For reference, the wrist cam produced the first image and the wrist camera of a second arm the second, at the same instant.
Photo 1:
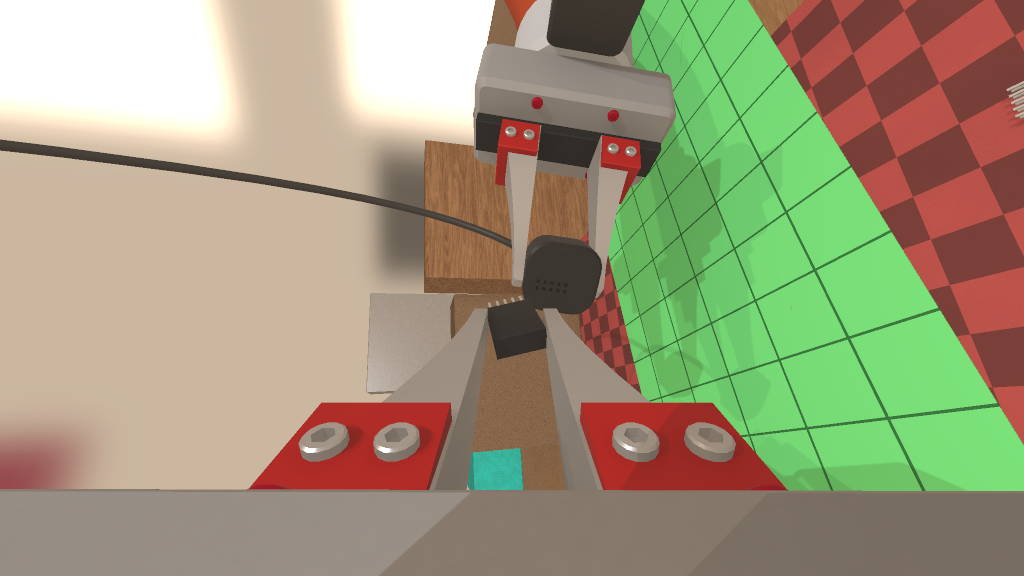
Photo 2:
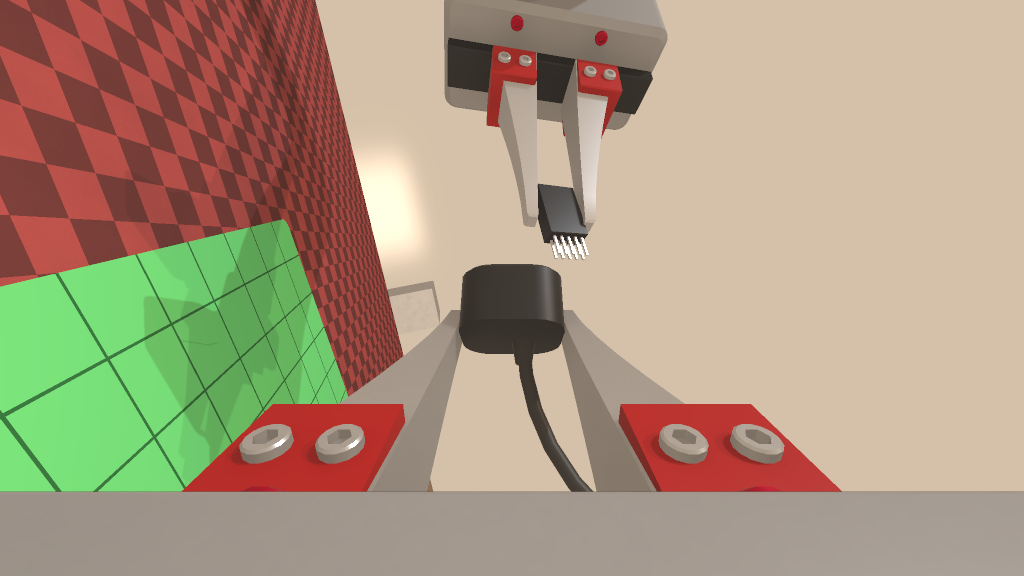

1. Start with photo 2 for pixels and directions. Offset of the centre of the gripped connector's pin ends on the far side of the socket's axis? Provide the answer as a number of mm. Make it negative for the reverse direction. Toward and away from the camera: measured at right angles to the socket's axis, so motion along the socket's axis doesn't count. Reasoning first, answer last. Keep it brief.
Photo 2: tip at [571, 256], socket at [522, 291]
Photo 1: tip at [505, 303], socket at [551, 286]
Let g be the gap along the axis, d the offset away from photo 2's camera, and s the offset to the right in photo 2
s ≈ 15.6 mm
In photo 2 it looks 11.1 mm out along the axis: 0.88 g - 0.47 d + 0.04 s = 11.1
In photo 1 it looks 0.6 mm out along the axis: 0.31 g + 0.79 d - 0.54 s = 0.6
Solving: g = 14.9 mm, d = 5.6 mm
Answer: 5.6
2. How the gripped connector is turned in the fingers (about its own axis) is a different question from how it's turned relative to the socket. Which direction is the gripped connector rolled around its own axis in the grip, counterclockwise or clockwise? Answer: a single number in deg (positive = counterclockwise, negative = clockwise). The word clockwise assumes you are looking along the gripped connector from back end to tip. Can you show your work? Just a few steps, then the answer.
Across its tip, its midline runs from [556, 255] to [586, 257]
Square in the fingers, that would run from [555, 257] to [587, 255]
So it's rolled about 10° counterclockwise
Answer: 10
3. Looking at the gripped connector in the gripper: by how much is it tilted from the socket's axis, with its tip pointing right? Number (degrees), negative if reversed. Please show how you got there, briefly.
Tip at [571, 256]
20 mm back along its center line: [557, 209]
If it were straight, that would be at [567, 208]
The difference has a component of 10.1 px left
At about 2.91 px/mm, that's 10.1 / 2.91 = 3.5 mm
Its back end leans asin(3.5 / 20) = 10° that way, so its tip points right
Answer: 10
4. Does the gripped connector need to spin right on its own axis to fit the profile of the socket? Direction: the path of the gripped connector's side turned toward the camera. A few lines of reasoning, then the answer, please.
Across its tip, its midline runs from [556, 255] to [586, 257]
Matched to the socket, that would run from [555, 259] to [588, 254]
So it's rolled about 19° right
Answer: no
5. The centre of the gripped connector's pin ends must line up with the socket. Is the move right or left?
left
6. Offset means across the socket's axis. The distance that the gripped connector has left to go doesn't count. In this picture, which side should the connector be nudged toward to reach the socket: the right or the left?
It should be nudged toward the left.
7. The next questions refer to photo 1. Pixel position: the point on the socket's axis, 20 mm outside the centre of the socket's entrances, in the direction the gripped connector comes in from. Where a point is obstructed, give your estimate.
[557, 305]
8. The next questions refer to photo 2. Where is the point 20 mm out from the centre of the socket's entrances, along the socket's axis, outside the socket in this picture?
[521, 236]
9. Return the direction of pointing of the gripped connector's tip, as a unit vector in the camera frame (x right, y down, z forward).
[0.17, 0.88, -0.44]
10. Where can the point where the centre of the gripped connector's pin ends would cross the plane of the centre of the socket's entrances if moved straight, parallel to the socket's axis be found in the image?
[575, 297]
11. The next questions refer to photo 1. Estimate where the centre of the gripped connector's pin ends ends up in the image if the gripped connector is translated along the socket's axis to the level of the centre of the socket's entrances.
[506, 290]
